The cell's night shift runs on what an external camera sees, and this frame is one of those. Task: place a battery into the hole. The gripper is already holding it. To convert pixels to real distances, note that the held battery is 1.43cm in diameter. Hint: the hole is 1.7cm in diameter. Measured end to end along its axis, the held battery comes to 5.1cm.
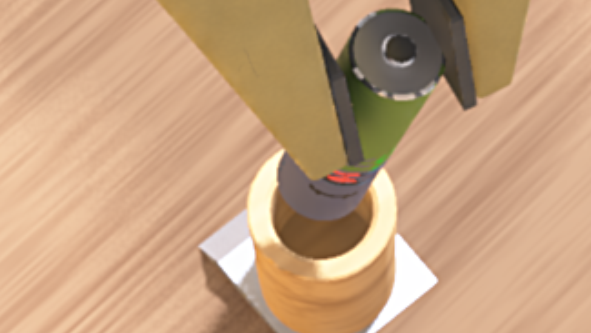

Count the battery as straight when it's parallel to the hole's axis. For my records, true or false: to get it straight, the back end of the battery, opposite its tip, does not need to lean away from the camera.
True

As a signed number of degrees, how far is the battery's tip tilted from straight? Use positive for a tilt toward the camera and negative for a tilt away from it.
+4°

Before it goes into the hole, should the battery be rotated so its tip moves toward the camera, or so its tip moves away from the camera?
It should be rotated so its tip moves away from the camera.

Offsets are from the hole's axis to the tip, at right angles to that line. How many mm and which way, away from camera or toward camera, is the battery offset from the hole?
0.7 mm toward the camera.

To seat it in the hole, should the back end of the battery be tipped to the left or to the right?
left

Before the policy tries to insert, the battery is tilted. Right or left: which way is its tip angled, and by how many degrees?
Left, 15 degrees

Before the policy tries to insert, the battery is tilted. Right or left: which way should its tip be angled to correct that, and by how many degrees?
Right, 15 degrees
